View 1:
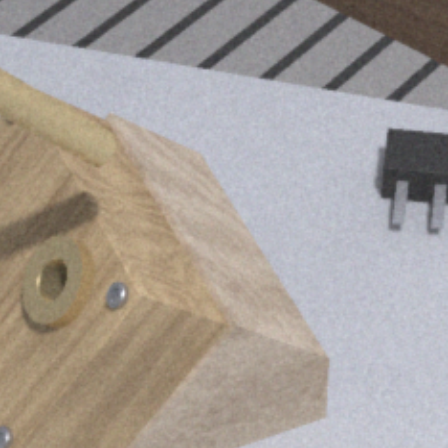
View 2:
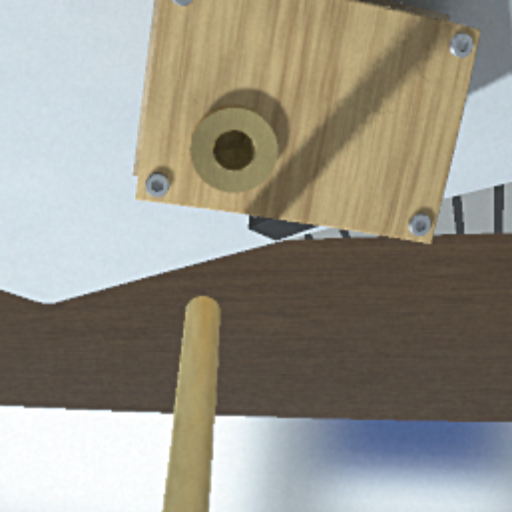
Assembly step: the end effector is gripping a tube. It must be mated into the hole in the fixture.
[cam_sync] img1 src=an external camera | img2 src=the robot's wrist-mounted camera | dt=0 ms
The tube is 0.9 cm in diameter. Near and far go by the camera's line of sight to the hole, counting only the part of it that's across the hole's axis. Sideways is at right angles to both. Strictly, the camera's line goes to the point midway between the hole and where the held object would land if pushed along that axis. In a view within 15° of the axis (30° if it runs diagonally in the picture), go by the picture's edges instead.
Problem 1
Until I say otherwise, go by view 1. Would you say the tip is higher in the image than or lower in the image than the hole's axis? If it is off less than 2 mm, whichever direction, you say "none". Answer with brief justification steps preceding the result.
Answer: Tip at (101, 148), hole at (51, 279)
Gap along the axis ≈ 15.2 mm
Pushed straight in, it lands at (147, 168)
Its miss has a component of 137.7 px toward the top of the picture
Scale that way ≈ 4.05 px/mm
Offset = 137.7 / 4.05 = 34.0 mm
Answer: higher
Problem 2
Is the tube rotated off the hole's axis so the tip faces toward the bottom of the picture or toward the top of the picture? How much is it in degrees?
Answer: 4 deg down
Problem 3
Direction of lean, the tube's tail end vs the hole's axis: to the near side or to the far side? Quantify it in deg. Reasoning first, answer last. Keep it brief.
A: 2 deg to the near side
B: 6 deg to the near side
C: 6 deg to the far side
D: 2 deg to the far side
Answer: Tip at (101, 148)
30 mm back along its center line: (13, 99)
If it were straight, that would be at (1, 105)
The difference has a component of 8.4 px to the near side
At about 2.6 px/mm, that's 8.4 / 2.6 = 3.2 mm
Its tail end leans asin(3.2 / 30) = 6° that way, so its tip points to the far side
Answer: B
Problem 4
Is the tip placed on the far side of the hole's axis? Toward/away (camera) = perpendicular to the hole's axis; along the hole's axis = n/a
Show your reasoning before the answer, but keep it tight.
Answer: View 1: tip at (101, 148), hole at (51, 279)
View 2: tip at (203, 311), hole at (234, 150)
Let g be the gap along the axis, d the offset away from view 1's camera, and s the offset downward in view 1
s ≈ -34.0 mm
In view 1 it looks -1.7 mm out along the axis: 0.8 g + 0.6 d + 0.03 s = -1.7
In view 2 it looks -20.5 mm across the axis (right is positive): 1.0 d - 0.02 s = -20.5
Solving: g = 15.0 mm, d = -21.2 mm
Answer: no
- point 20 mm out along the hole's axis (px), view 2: (240, 170)
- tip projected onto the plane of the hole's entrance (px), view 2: (201, 287)
